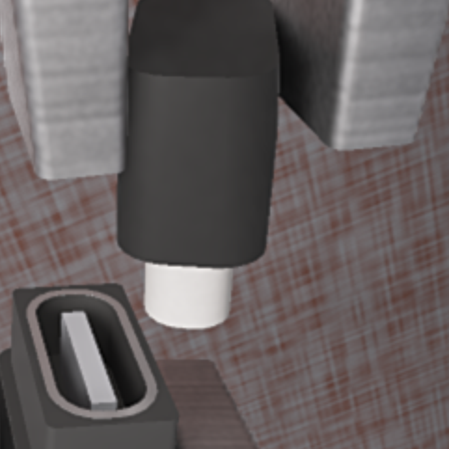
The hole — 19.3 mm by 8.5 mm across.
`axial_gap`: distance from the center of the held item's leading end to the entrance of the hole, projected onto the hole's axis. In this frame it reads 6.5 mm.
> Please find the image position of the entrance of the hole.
[88, 347]
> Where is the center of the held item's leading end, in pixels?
[188, 273]
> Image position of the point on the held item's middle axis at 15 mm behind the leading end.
[196, 133]
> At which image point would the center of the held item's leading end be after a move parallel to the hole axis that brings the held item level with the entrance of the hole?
[181, 329]
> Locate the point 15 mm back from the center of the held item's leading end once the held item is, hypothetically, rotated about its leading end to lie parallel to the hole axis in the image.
[206, 132]
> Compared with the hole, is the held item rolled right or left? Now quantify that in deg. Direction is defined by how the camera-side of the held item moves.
18.6° left
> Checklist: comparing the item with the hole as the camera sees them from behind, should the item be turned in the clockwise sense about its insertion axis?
No
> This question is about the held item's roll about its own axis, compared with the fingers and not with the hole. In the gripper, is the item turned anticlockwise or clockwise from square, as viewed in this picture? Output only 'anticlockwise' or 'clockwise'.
clockwise
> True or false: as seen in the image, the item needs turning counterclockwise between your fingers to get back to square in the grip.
True
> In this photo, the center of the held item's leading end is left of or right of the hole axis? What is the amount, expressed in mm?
9 mm right
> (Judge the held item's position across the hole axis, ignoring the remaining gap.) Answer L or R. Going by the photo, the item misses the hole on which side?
R
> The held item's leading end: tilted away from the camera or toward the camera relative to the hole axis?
away
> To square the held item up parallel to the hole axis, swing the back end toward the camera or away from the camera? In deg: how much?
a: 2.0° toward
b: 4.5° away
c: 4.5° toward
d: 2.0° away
d
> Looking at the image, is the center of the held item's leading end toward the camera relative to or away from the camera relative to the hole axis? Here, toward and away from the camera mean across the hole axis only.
away
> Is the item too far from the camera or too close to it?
Too far from the camera, by 5 mm.
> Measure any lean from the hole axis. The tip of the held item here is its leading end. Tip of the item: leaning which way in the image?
Right
